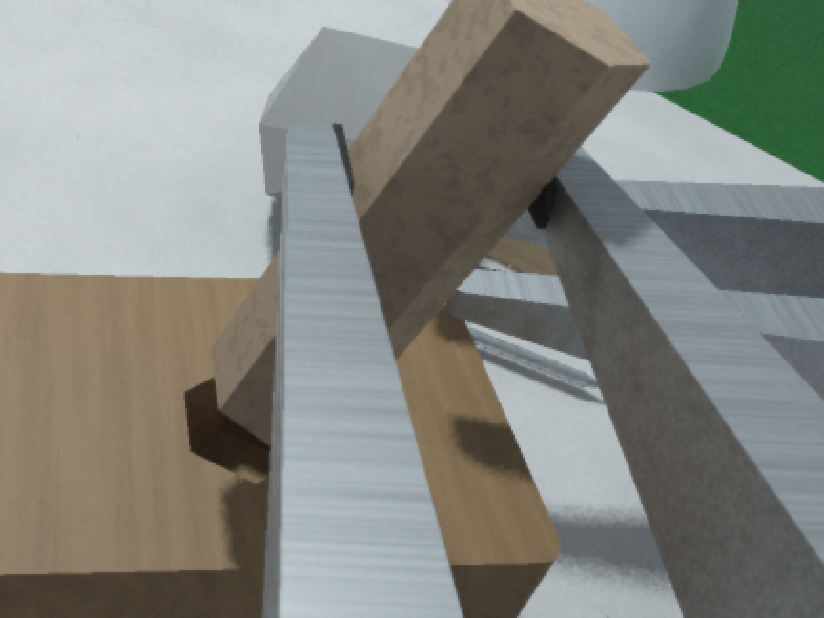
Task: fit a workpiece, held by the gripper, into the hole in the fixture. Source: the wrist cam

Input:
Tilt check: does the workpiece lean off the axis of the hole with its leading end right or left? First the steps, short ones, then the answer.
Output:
Leading end at (270, 391)
50 mm back along its center line: (449, 160)
If it were straight, that would be at (342, 138)
The difference has a component of 112.4 px right
At about 7.99 px/mm, that's 112.4 / 7.99 = 14.1 mm
Its back end leans asin(14.1 / 50) = 16° that way, so its leading end points left
Answer: Left
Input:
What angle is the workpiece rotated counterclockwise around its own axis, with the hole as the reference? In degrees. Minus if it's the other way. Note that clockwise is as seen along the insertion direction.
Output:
0
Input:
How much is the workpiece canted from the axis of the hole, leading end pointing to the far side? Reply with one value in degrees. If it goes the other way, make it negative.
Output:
-6
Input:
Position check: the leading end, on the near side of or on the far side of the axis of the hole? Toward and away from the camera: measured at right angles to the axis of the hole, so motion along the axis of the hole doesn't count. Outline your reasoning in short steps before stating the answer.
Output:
Leading end at (270, 391), hole at (245, 421)
Gap along the axis ≈ 19.0 mm
Pushed straight in, it lands at (250, 463)
Its miss has a component of 38.4 px to the near side
Scale that way ≈ 4.88 px/mm
Offset = 38.4 / 4.88 = 7.9 mm
Answer: Near side
